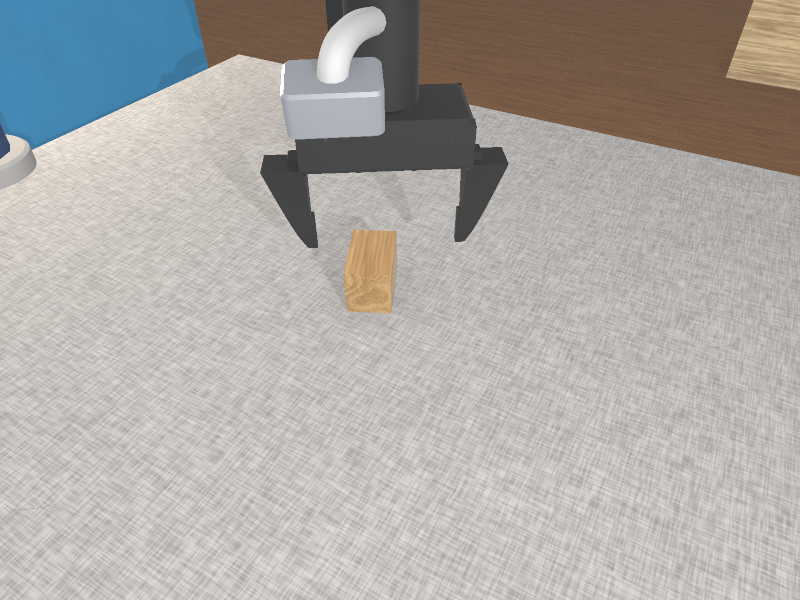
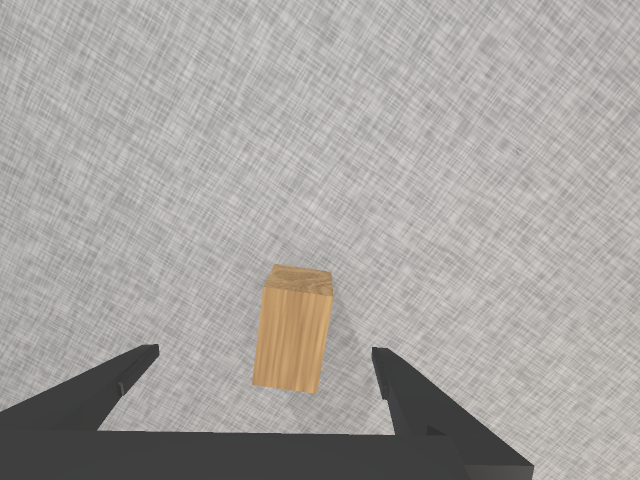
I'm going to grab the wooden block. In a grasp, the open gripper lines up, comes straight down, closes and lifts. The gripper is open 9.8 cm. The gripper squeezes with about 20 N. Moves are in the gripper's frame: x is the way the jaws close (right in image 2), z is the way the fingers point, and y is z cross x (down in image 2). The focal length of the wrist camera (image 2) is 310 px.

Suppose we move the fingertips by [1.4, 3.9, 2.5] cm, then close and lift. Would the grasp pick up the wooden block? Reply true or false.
false

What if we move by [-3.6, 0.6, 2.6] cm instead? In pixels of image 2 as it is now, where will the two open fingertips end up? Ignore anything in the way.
[119, 332] and [298, 334]

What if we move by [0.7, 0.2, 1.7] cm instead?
[190, 334] and [380, 336]
